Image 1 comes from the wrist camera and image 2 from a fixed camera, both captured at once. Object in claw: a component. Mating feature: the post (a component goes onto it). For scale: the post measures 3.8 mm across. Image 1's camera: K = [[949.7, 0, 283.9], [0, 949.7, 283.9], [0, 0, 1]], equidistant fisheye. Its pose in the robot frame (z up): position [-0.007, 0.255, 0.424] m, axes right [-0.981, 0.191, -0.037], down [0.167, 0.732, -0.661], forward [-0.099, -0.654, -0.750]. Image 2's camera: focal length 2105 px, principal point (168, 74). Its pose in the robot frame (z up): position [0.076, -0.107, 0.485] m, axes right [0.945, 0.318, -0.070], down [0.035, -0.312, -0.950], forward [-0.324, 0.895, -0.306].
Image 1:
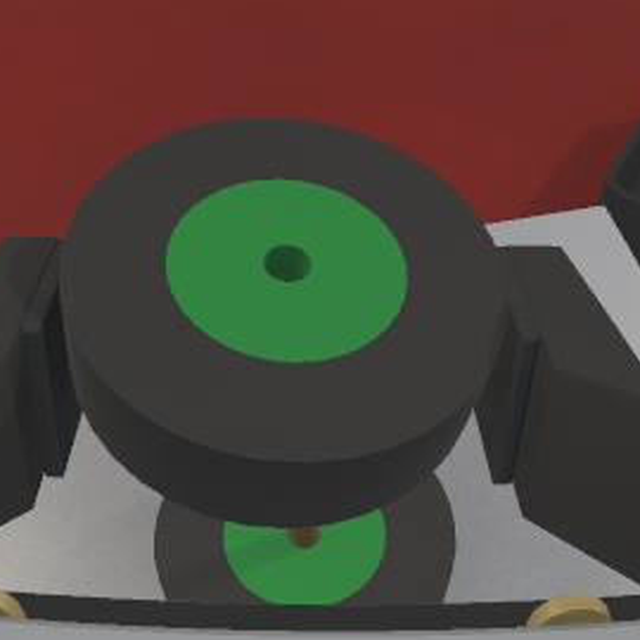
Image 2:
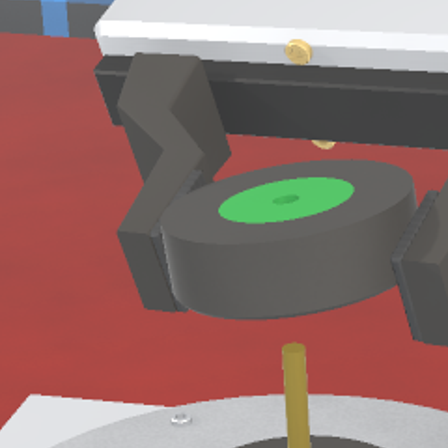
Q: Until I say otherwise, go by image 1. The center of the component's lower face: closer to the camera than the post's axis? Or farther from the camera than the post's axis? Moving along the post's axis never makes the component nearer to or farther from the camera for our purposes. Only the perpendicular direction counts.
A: Farther
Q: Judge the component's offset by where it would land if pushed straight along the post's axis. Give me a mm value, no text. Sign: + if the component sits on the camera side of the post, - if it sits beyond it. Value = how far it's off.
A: -1
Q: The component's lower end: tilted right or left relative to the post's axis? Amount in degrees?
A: Left, 7.6°
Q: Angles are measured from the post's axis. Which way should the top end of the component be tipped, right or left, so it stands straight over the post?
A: It should be tipped left.
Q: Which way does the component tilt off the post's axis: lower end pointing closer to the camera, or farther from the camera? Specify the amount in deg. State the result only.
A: Farther, 1.3°
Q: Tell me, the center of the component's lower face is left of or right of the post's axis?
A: Left
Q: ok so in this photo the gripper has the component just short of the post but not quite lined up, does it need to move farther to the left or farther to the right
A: farther to the right
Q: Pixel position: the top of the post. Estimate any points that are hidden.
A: (299, 427)
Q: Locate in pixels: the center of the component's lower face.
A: (275, 346)
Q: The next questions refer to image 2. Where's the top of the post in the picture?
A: (293, 347)
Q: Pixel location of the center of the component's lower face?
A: (298, 273)
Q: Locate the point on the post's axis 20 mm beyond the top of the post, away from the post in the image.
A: (287, 235)
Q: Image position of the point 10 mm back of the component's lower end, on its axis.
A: (288, 215)
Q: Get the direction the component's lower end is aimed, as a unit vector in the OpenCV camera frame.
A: [0.18, 0.96, 0.22]
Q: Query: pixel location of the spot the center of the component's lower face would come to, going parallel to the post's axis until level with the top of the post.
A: (303, 351)
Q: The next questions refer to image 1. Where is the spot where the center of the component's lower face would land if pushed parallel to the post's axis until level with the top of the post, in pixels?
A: (280, 422)
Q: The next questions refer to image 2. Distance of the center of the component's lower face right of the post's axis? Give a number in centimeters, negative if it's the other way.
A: +0.2
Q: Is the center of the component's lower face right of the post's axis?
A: Yes
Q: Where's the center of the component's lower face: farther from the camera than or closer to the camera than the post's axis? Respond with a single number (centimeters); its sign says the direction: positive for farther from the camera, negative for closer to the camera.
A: -0.2
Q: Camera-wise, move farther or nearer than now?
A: Farther
